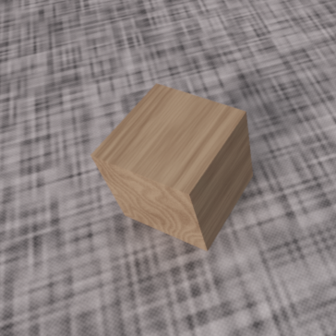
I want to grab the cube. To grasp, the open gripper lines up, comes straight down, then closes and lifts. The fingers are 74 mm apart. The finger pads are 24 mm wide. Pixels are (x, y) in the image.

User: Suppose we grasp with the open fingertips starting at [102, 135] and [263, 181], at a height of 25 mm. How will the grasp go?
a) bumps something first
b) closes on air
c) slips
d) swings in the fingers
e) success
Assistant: e
